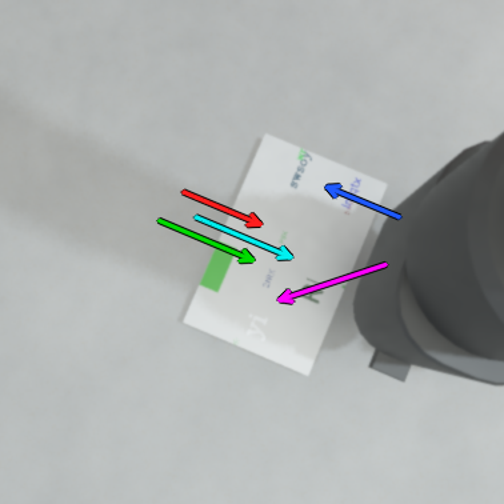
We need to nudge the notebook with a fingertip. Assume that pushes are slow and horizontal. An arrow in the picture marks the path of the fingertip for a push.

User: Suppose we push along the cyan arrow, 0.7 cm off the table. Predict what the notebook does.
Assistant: It slides along with almost no turn.
